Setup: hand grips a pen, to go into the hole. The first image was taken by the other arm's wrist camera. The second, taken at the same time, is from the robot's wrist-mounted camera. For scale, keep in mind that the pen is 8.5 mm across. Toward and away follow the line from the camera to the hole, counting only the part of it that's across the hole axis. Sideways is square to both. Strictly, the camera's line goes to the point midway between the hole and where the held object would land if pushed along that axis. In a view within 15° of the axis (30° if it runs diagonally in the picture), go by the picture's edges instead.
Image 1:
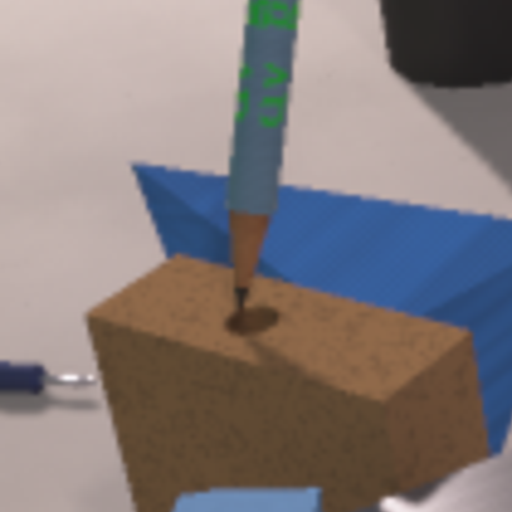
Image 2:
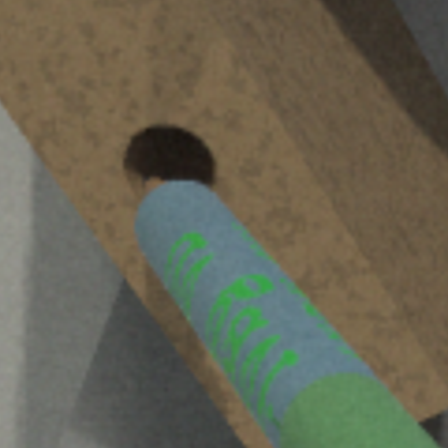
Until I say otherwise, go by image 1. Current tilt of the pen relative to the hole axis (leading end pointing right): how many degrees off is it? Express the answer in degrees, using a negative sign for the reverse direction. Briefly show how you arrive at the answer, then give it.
Leading end at [239, 312]
50 mm back along its center line: [272, 14]
If it were straight, that would be at [179, 34]
The difference has a component of 97.0 px right
At about 6.35 px/mm, that's 97.0 / 6.35 = 15.3 mm
Its rear end leans asin(15.3 / 50) = 18° that way, so its leading end points left
So: -18

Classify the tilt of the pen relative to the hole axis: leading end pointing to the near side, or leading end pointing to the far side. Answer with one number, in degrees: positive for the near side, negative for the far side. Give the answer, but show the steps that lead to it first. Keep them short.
If it were straight, the pen would be seen about 62° from end-on
It's seen about 77° from end-on
Its rear end leans 77 - 62 = 15° to the far side, so its leading end points to the near side
So: +15

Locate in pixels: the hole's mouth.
[252, 320]

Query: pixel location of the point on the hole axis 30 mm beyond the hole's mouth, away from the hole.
[218, 160]

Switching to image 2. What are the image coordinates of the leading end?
[146, 181]

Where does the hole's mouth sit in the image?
[169, 170]

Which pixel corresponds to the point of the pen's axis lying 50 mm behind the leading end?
[265, 335]

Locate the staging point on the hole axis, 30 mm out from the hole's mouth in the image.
[114, 311]

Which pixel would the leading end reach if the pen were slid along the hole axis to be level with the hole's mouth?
[150, 171]

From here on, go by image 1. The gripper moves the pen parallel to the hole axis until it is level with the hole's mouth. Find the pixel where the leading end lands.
[241, 324]

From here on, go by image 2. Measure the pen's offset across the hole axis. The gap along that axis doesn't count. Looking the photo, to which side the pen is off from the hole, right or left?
Left

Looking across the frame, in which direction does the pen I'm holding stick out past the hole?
To the left.

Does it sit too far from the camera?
Yes.

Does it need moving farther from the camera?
No.
